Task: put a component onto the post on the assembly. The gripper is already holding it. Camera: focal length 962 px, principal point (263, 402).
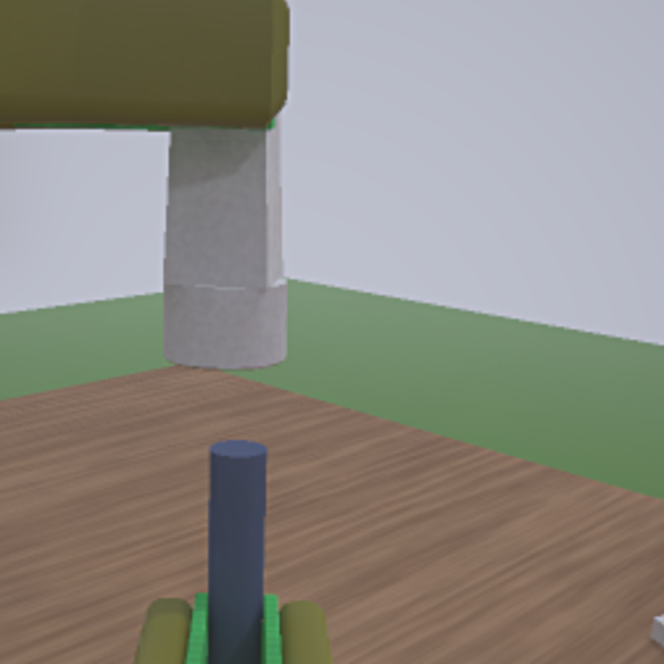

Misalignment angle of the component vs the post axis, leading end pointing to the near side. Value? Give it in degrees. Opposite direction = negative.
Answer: 0
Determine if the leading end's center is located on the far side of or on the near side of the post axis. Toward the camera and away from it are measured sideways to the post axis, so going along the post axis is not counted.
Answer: near side
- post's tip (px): (238, 448)
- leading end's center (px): (224, 358)
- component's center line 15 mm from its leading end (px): (226, 214)
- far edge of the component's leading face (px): (225, 346)
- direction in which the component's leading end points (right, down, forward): [-0.02, 0.97, 0.25]
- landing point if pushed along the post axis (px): (223, 459)
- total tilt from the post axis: 0°
